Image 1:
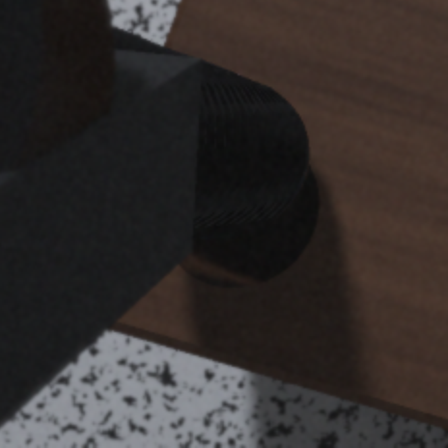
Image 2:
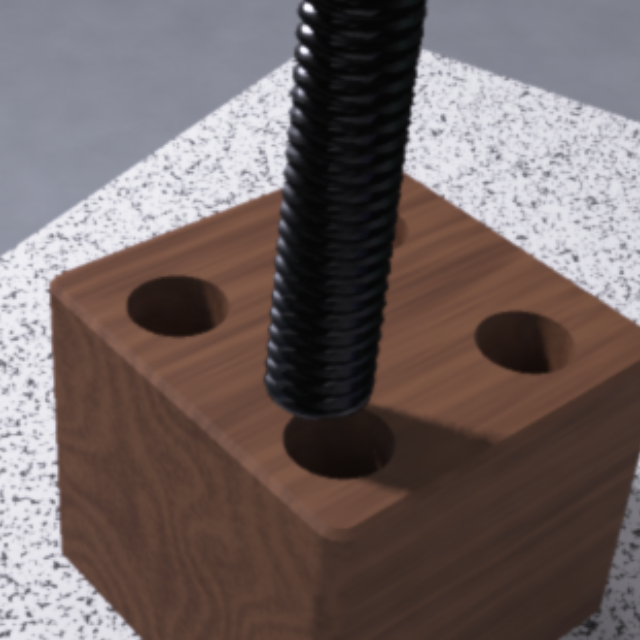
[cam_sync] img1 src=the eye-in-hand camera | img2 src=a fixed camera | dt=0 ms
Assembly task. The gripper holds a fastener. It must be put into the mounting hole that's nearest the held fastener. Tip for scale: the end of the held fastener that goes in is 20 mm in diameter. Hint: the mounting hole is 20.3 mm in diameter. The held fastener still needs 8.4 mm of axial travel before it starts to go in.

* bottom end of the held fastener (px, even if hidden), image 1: (231, 157)
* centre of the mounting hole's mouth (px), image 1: (238, 207)
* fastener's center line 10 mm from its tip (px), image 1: (209, 153)
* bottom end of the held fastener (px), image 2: (318, 388)
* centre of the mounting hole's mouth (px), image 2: (339, 440)
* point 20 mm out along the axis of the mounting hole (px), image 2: (348, 352)
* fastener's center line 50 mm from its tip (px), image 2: (347, 141)
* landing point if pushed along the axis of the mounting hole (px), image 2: (315, 423)
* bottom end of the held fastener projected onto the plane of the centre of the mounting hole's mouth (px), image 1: (250, 161)
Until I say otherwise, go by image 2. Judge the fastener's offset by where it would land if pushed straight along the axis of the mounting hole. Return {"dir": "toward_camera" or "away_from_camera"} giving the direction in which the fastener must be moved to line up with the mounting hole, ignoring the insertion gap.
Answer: {"dir": "toward_camera"}
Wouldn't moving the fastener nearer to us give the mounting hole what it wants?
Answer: Yes
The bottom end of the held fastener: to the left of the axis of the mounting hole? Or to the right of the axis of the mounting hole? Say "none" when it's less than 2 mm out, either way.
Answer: left
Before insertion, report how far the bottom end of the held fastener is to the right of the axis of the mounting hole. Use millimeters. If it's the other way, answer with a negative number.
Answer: -5
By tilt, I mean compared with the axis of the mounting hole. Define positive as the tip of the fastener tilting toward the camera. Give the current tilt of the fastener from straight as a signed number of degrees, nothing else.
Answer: 2
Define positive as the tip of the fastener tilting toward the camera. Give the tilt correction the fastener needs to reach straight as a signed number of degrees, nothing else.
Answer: -2
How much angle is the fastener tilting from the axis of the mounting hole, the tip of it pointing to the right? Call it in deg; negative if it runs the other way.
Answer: -1
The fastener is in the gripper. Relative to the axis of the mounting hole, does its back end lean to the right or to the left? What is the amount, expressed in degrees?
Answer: right, 1 degree
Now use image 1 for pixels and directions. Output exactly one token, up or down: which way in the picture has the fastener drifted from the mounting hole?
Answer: up
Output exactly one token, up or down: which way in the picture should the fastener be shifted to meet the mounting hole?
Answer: down
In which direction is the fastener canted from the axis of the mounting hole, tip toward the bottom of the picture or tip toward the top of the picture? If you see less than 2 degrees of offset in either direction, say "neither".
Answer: neither
